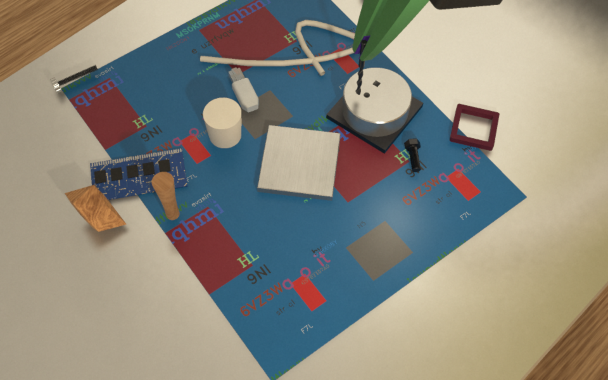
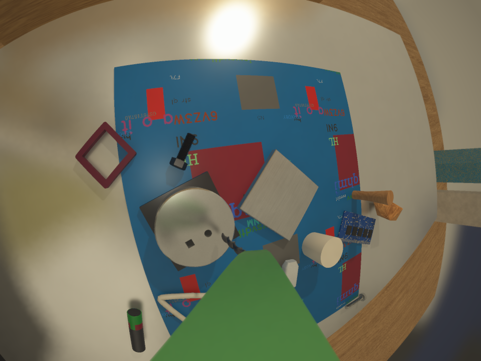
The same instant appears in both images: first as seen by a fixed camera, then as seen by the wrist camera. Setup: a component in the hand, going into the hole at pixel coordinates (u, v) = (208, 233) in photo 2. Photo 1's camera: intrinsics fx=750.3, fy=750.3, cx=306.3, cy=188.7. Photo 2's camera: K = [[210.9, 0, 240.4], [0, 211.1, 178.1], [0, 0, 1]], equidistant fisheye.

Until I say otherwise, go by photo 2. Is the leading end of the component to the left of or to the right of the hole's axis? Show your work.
Leading end at (223, 235), hole at (208, 233)
Gap along the axis ≈ 7.9 mm
Pushed straight in, it lands at (220, 233)
Its miss has a component of 12.2 px to the right
Scale that way ≈ 1.28 px/mm
Offset = 12.2 / 1.28 = 9.5 mm
Answer: right
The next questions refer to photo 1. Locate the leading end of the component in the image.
(357, 93)
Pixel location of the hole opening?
(366, 95)
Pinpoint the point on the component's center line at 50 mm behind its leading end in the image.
(362, 57)
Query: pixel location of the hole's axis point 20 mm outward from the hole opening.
(368, 81)
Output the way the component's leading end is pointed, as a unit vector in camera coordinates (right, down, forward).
[-0.02, 0.48, 0.88]
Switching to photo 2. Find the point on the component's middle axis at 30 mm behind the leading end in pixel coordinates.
(237, 249)
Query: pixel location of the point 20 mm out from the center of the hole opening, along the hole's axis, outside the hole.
(214, 241)
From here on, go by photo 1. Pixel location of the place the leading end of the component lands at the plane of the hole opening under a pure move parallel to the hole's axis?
(357, 98)
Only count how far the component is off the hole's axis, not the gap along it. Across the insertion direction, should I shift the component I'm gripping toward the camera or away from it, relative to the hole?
I should shift it away from the camera.
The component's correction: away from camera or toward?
Away from the camera.
